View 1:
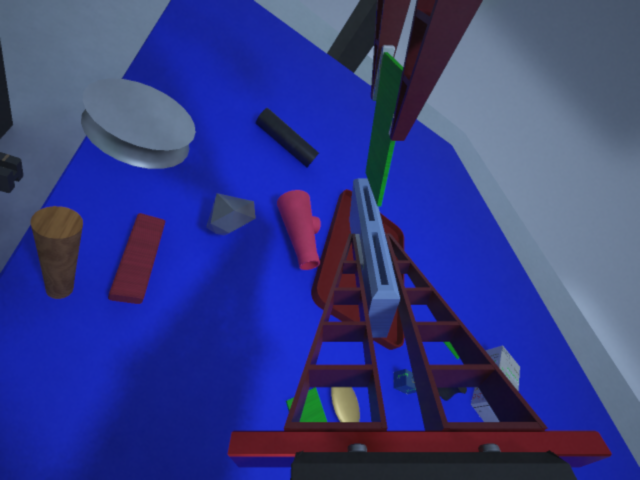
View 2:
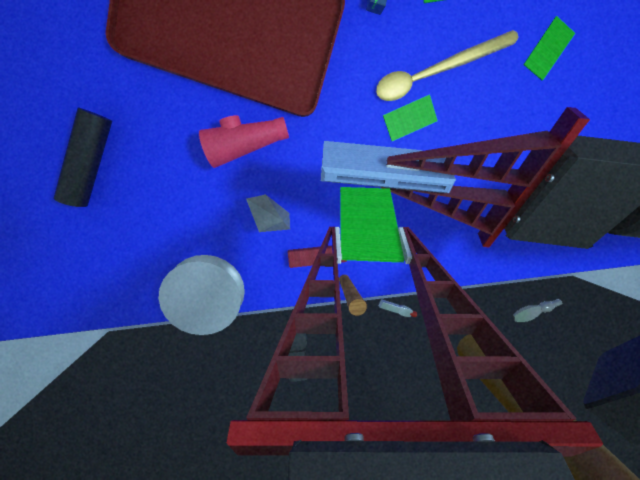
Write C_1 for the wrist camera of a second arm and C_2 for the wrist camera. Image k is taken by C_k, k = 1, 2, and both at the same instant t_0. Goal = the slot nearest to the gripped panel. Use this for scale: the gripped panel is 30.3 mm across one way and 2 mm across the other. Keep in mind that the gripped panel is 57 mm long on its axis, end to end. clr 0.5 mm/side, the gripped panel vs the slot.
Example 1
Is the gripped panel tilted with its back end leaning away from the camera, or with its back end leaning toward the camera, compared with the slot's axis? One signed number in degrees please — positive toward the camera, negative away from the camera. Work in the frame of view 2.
1
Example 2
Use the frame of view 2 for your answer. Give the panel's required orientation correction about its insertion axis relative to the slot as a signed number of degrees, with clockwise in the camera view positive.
4°
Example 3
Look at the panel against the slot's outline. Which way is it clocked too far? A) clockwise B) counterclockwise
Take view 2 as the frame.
B
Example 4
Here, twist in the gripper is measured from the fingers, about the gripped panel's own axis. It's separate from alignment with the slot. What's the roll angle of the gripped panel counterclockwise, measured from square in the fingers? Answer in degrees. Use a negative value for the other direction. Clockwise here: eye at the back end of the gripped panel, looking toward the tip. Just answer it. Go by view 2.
0
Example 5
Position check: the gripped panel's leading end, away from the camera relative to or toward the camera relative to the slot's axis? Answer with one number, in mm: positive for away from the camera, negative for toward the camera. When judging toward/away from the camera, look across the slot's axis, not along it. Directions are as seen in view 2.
-0.3
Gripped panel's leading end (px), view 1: [372, 188]
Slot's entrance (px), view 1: [368, 201]
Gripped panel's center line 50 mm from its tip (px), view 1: [391, 82]
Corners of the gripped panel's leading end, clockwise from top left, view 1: [365, 172], [368, 172], [381, 206], [377, 206]
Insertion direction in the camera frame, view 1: [0.00, 0.72, 0.70]
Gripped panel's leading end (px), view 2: [364, 188]
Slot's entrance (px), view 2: [360, 179]
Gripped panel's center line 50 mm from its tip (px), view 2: [371, 249]
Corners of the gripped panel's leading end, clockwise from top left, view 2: [340, 186], [389, 188], [389, 191], [340, 189]
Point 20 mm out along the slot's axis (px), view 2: [362, 200]
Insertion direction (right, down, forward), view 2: [0.05, -0.73, 0.68]
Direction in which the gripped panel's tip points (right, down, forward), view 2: [0.05, -0.72, 0.69]
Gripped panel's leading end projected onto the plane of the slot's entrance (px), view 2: [363, 179]
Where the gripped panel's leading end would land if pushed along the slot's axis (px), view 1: [370, 204]
